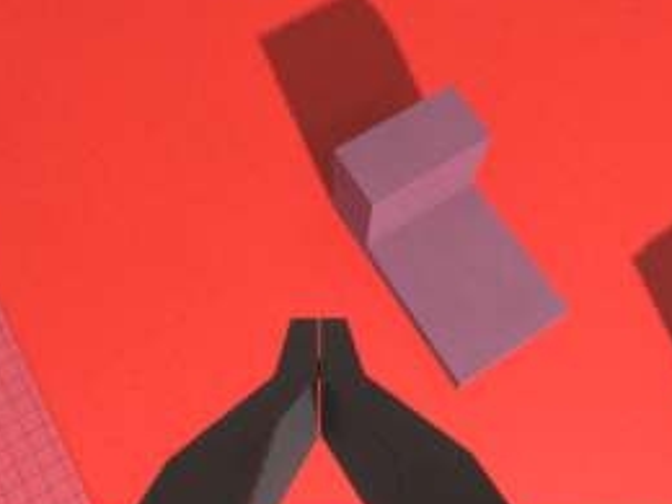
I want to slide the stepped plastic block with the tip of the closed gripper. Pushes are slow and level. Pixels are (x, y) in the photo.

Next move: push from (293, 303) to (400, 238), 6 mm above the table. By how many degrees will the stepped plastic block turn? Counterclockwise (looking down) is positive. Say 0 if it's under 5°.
0
